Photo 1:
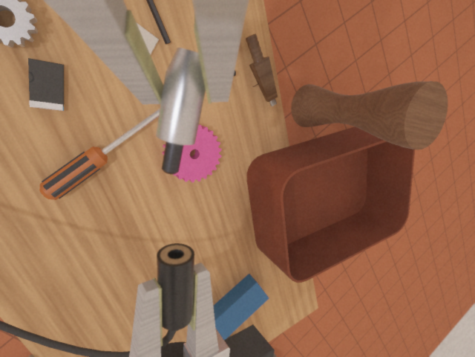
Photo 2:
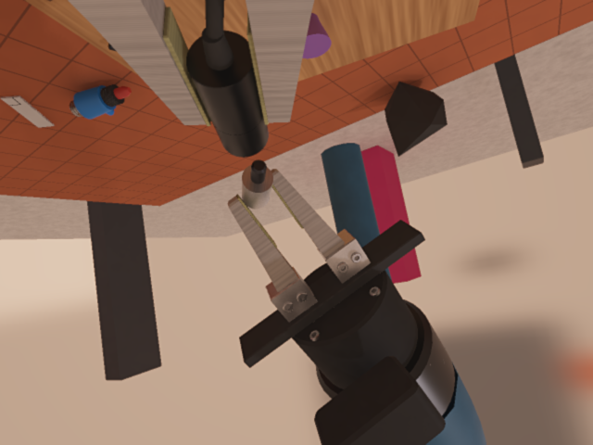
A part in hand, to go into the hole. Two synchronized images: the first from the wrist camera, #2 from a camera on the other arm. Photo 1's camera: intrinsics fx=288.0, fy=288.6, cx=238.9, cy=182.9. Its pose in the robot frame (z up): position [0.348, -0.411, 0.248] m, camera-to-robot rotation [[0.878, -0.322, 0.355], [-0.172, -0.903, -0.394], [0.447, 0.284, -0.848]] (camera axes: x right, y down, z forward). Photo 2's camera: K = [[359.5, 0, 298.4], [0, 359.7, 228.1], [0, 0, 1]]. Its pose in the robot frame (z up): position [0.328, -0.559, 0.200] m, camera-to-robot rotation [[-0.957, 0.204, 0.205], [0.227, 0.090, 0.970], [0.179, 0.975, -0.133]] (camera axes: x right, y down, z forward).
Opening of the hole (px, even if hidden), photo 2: [244, 135]
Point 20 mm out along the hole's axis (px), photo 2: [254, 165]
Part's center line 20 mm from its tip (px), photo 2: [256, 187]
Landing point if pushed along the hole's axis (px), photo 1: [170, 248]
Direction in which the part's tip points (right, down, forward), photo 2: [0.15, -0.27, -0.95]
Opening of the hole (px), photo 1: [175, 254]
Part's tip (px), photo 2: [259, 165]

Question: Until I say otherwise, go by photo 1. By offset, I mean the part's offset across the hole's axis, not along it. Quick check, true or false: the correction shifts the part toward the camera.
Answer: True

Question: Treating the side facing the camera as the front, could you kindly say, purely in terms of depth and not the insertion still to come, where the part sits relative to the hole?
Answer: Behind it
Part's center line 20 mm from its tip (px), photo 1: [180, 110]
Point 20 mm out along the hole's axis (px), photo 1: [176, 203]
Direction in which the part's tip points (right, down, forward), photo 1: [-0.24, 0.92, 0.31]
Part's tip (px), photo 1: [169, 172]
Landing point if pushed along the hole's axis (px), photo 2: [246, 121]

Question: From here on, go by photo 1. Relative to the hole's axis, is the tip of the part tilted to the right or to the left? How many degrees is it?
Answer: 9° left

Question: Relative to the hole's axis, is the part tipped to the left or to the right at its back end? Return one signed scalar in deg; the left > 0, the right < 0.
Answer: -9

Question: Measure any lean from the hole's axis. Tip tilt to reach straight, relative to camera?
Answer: 2° away from the camera.

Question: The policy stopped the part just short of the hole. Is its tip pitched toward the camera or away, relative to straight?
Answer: Its tip is pitched toward the camera.
